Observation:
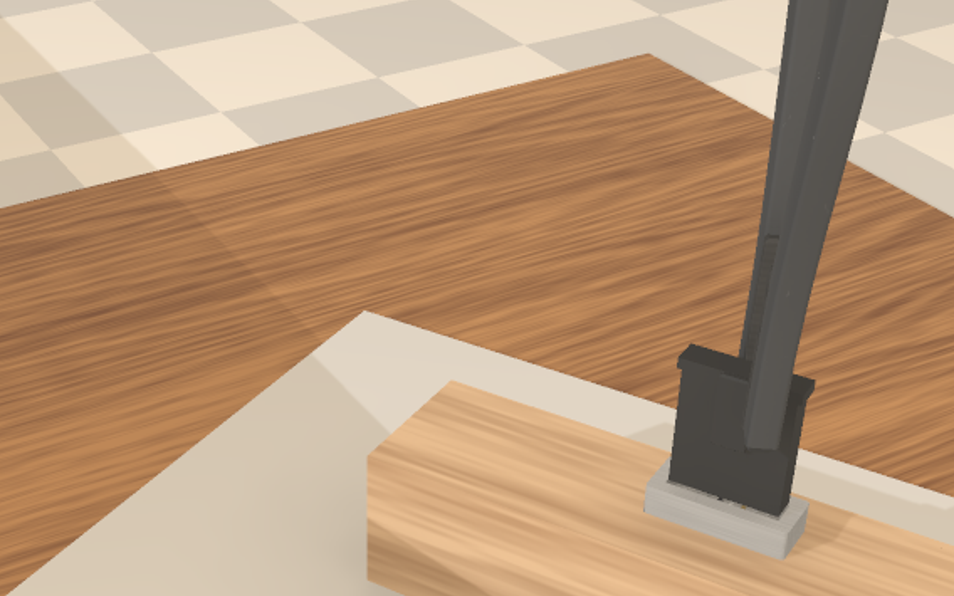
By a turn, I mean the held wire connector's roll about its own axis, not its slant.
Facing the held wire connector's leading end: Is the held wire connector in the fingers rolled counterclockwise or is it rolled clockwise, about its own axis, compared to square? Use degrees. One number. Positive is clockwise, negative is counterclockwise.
-26
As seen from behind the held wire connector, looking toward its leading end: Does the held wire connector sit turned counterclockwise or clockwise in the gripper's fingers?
clockwise
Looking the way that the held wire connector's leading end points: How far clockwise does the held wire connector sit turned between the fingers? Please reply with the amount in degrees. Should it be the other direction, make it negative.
26
